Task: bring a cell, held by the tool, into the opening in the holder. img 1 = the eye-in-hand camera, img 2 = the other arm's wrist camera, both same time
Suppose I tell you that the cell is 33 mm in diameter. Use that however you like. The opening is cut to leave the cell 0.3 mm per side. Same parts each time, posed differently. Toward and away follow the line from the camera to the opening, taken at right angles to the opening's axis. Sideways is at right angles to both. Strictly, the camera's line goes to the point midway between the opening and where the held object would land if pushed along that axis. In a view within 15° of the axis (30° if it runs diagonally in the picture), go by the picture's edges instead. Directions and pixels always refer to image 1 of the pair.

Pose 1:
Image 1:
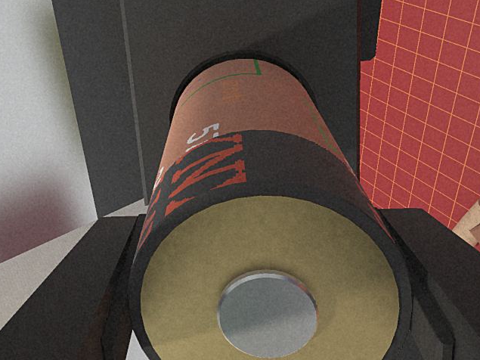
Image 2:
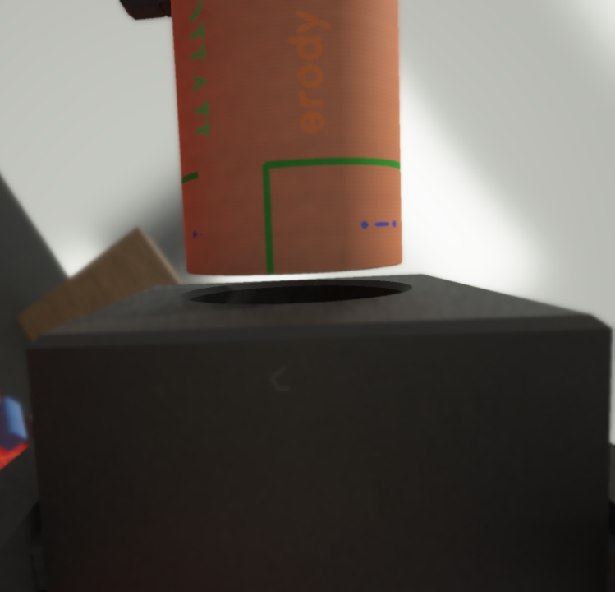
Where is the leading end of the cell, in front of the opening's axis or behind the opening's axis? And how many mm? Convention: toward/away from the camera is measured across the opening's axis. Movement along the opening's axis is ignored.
0.0 mm
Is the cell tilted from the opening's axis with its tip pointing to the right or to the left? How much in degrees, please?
0°
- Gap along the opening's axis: 3.3 mm

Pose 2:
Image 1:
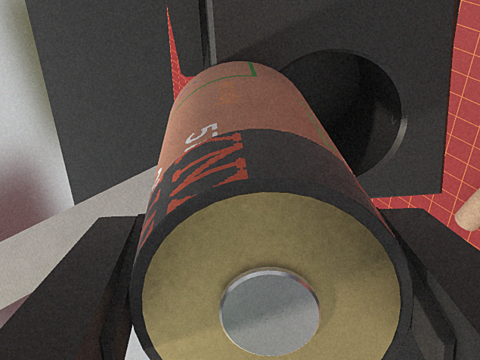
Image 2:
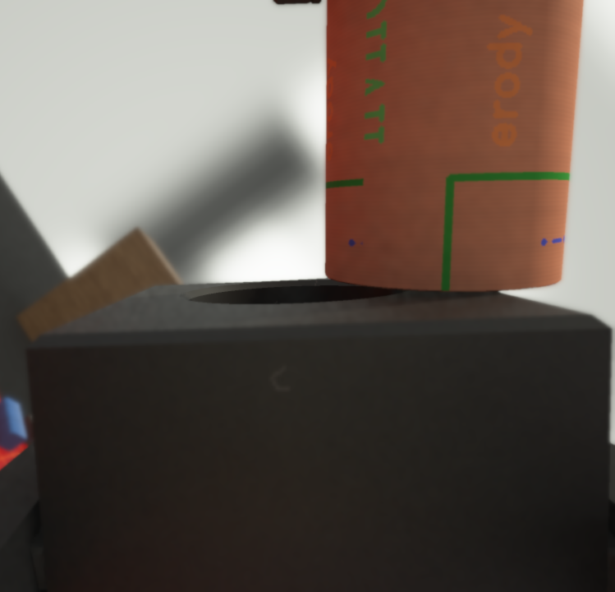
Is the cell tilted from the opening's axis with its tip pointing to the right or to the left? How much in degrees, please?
1° right
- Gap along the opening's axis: 1.1 mm
